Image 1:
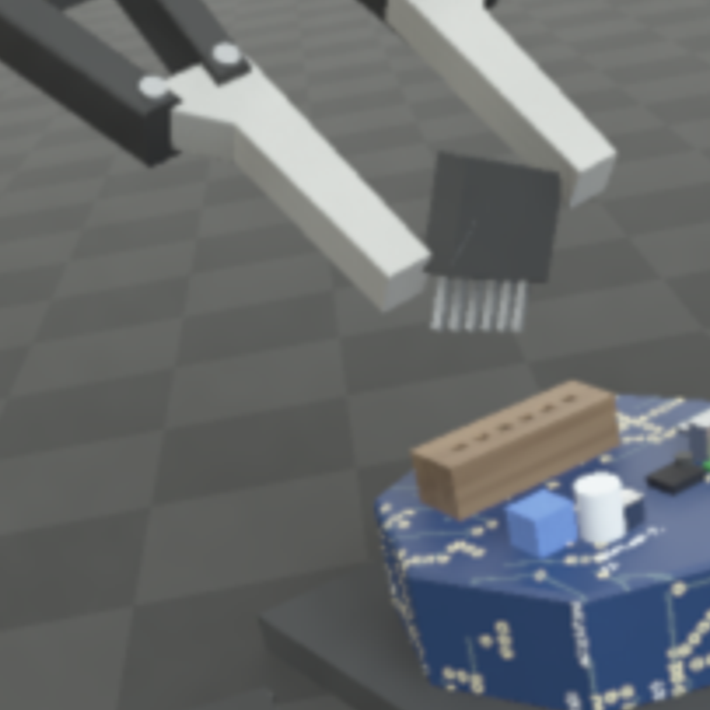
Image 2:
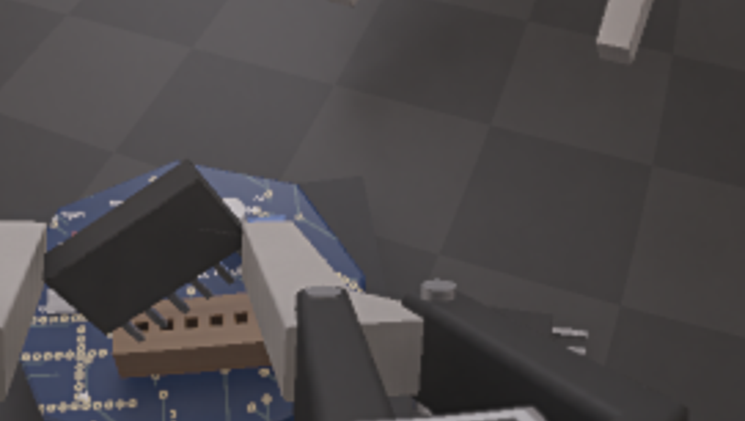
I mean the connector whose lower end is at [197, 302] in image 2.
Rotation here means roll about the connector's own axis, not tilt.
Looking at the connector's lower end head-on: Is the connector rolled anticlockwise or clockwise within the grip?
Clockwise

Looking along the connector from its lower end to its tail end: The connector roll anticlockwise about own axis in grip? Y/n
No

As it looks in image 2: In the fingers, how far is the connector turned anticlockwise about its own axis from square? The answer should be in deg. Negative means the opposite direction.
19
